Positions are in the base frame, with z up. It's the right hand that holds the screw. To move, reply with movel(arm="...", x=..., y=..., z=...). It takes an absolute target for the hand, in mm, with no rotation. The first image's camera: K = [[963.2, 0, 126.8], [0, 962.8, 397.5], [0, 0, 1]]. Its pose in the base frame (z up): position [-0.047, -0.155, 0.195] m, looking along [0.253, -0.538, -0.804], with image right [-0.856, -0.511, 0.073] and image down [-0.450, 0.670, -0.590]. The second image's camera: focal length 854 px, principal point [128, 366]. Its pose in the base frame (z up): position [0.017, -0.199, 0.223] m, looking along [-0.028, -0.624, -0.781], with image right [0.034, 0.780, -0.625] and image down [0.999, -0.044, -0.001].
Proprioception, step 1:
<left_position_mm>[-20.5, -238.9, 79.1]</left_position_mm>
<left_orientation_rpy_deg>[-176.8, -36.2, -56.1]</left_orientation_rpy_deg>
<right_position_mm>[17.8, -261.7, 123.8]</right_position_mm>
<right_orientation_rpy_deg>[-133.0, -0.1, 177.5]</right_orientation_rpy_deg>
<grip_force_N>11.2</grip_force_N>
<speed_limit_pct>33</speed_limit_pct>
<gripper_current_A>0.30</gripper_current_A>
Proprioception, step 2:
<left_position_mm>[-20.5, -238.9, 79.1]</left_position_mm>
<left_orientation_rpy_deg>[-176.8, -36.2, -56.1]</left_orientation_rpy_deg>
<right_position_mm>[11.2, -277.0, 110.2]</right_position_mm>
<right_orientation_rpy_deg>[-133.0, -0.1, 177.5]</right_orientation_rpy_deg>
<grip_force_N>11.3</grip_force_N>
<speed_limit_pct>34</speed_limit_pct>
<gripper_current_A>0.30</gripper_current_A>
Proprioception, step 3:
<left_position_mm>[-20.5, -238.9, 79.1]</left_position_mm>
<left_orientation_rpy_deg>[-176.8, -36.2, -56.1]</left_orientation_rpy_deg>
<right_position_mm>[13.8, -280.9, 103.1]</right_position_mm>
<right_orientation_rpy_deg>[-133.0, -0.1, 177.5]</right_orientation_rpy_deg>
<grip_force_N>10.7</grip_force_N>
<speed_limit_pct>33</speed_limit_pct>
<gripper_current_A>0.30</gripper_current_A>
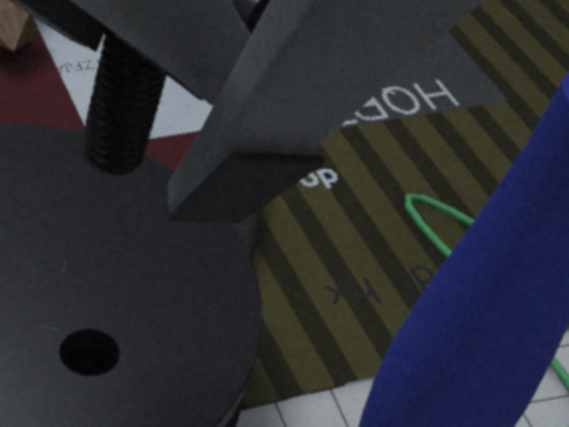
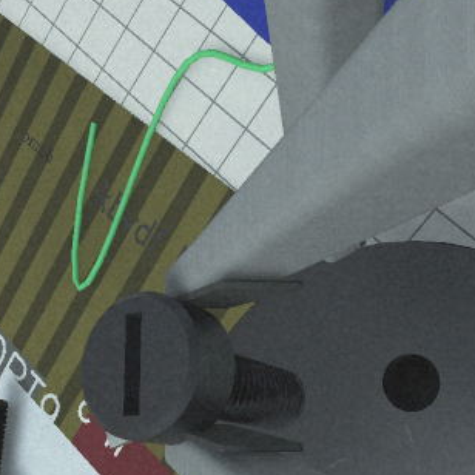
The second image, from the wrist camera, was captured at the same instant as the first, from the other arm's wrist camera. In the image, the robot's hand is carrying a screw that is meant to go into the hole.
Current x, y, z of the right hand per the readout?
[13.8, -280.9, 103.1]
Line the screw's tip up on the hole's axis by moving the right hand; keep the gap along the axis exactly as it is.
movel(arm="right", x=11.5, y=-273.5, z=103.1)
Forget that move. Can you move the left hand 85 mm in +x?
movel(arm="left", x=64.5, y=-238.9, z=79.1)
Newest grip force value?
10.7 N
